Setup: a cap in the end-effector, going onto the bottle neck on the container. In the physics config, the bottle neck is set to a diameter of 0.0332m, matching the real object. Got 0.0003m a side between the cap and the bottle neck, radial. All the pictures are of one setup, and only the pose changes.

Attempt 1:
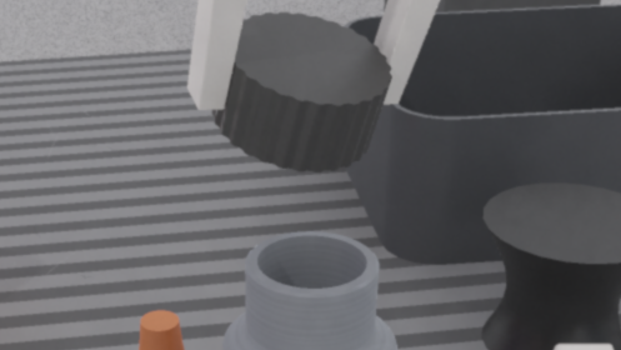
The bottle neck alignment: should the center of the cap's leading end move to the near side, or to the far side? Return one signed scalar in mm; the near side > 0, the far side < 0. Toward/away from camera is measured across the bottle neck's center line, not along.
13.4
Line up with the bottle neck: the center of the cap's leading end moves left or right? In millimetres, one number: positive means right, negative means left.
5.7
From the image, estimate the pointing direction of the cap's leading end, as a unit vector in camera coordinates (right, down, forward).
[-0.18, 0.71, 0.68]
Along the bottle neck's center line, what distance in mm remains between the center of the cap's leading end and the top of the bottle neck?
31.0 mm

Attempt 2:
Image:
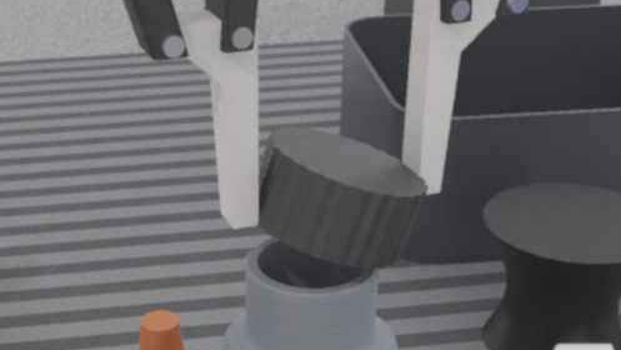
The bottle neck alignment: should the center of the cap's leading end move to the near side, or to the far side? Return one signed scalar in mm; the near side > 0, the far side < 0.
1.3
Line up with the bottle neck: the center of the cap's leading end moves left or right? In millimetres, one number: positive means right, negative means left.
-2.6
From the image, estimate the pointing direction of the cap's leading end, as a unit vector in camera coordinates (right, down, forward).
[-0.29, 0.86, 0.43]
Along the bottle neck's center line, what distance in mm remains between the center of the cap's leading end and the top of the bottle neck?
8.1 mm

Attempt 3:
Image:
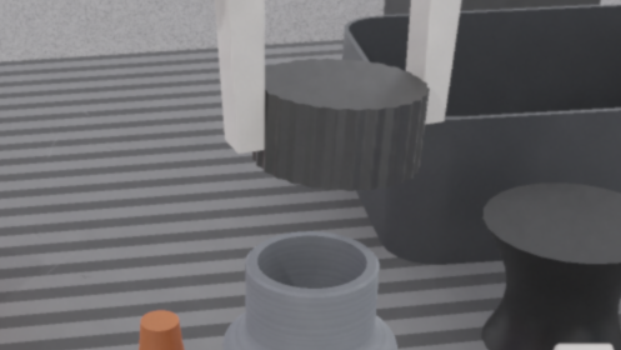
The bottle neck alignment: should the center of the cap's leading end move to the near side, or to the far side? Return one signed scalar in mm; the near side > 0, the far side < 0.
3.0
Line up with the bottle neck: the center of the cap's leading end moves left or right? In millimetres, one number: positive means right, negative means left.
-4.9
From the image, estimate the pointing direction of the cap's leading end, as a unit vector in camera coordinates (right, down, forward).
[-0.03, 0.88, 0.48]
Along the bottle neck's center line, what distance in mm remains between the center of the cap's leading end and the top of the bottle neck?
26.1 mm

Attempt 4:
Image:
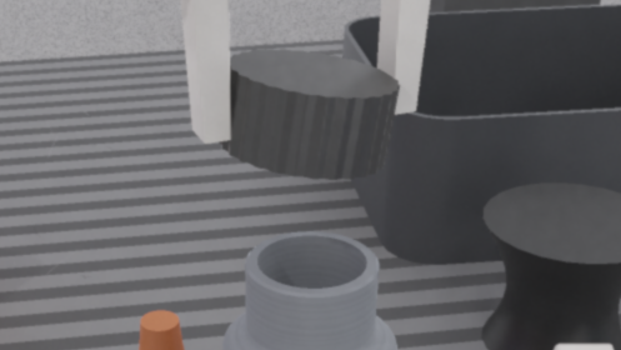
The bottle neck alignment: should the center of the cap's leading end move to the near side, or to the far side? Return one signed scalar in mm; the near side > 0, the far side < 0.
2.2
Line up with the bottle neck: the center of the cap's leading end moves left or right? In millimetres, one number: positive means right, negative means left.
3.2
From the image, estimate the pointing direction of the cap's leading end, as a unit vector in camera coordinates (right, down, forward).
[-0.12, 0.88, 0.45]
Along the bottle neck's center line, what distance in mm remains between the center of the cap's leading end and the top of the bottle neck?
28.7 mm

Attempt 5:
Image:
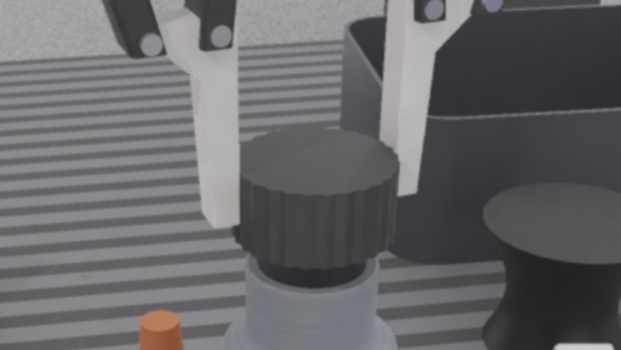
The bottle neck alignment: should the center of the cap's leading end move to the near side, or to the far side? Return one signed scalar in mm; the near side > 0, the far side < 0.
0.0
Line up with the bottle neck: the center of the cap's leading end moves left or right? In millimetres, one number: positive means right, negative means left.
0.0
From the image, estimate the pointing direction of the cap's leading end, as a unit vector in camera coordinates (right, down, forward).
[0.02, 0.85, 0.53]
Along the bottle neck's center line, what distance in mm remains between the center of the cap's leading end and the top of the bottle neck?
8.7 mm

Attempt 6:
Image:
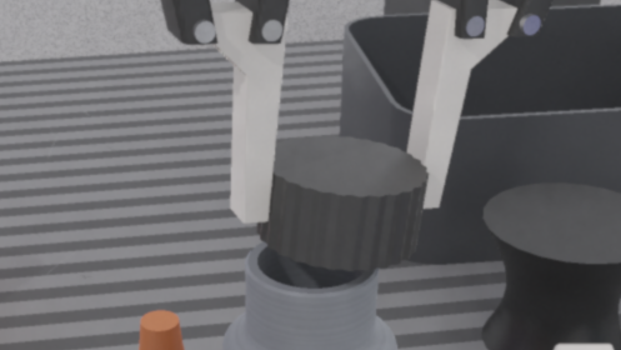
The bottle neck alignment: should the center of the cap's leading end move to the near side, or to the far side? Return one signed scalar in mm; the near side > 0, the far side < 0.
3.2
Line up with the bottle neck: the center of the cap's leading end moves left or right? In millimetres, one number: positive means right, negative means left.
-5.8
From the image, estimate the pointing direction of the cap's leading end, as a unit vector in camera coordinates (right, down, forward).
[-0.07, 0.87, 0.48]
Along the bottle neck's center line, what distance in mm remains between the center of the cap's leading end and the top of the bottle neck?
5.9 mm

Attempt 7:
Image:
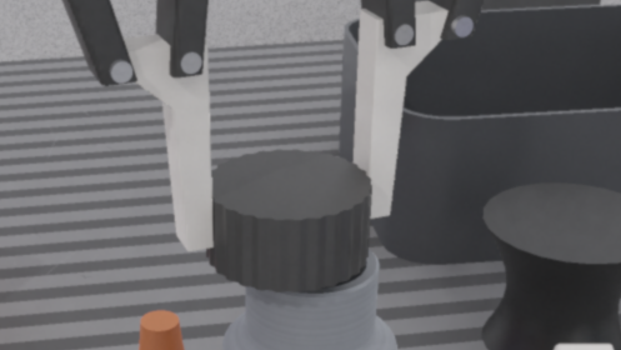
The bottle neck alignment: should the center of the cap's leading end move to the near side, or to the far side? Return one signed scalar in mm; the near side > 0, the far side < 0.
-1.7
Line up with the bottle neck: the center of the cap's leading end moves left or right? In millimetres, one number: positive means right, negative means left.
6.2
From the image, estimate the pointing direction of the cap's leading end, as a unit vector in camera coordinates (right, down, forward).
[0.02, 0.85, 0.53]
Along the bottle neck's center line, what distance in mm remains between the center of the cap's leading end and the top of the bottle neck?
3.4 mm

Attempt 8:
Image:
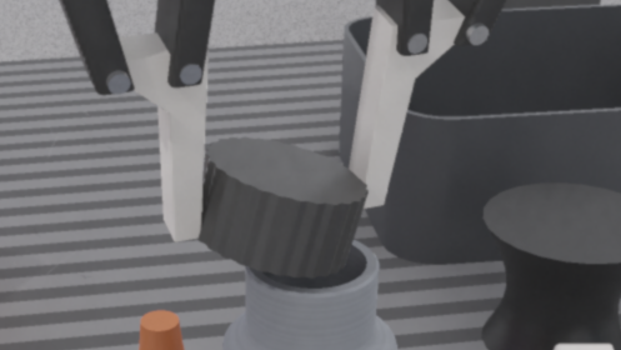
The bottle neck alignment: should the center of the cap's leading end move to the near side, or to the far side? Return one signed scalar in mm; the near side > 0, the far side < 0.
-1.9
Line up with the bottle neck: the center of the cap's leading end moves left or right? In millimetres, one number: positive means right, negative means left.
10.9
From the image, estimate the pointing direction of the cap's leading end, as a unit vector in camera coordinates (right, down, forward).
[-0.23, 0.87, 0.44]
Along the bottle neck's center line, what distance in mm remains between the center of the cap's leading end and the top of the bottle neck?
6.9 mm
